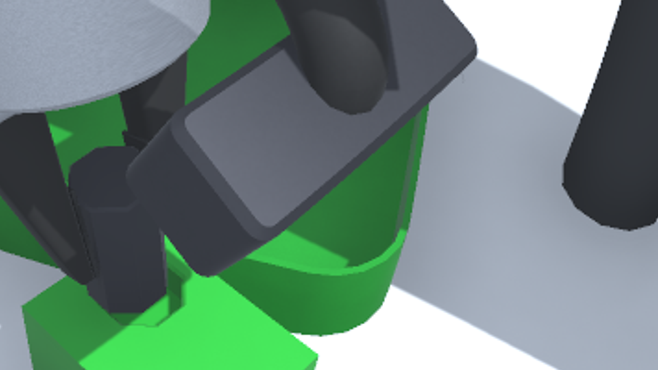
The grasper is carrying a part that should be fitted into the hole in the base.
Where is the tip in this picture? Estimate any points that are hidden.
(128, 283)
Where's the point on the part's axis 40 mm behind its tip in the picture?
(114, 195)
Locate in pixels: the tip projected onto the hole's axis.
(141, 283)
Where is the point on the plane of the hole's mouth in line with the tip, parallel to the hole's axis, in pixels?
(128, 288)
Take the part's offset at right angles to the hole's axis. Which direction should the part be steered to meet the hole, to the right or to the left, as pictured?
It should be steered to the right.
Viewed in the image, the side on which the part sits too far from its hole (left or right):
Left
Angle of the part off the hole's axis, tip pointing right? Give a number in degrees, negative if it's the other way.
4
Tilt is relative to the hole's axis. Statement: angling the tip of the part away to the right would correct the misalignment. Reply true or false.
false
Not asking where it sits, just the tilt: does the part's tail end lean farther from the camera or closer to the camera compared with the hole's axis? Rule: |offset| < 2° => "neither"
neither
